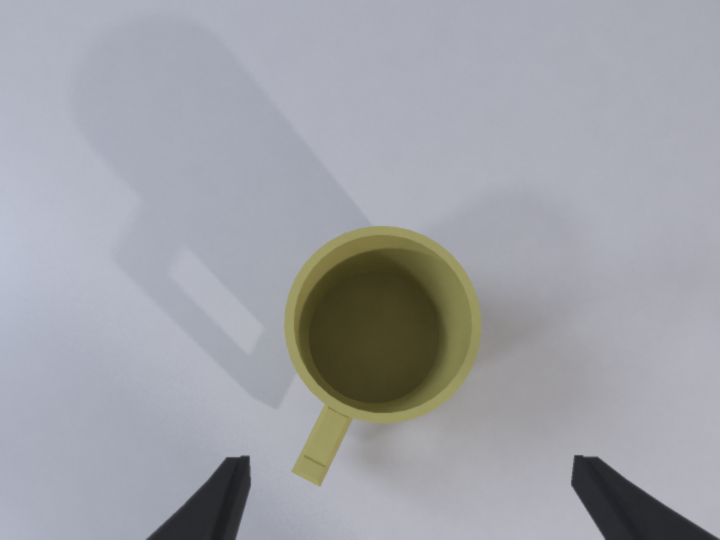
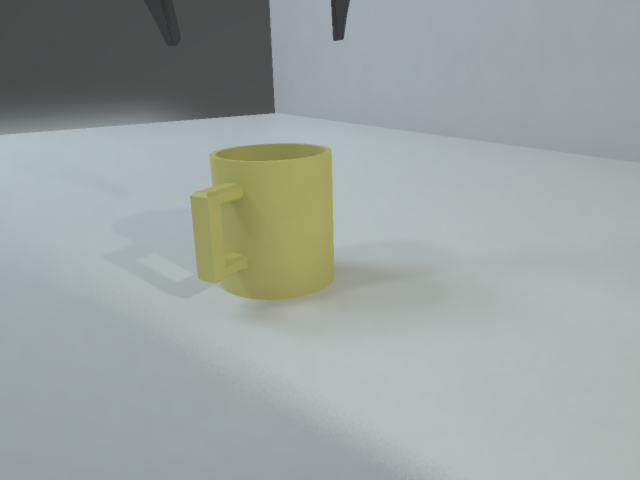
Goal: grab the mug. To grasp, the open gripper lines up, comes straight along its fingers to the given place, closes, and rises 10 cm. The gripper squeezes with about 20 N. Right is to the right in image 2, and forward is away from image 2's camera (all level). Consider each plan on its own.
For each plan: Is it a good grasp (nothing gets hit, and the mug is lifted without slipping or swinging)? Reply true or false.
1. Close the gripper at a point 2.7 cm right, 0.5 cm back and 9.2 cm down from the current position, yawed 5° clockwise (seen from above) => false
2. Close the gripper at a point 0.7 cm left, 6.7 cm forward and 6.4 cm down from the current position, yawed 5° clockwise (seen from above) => false
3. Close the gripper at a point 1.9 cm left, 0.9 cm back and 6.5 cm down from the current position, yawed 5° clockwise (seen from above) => false
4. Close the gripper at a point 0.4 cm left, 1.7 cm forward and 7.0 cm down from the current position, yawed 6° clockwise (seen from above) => false
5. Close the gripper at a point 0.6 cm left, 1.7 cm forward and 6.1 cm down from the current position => false
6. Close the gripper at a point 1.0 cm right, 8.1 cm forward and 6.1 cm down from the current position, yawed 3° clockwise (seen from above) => false
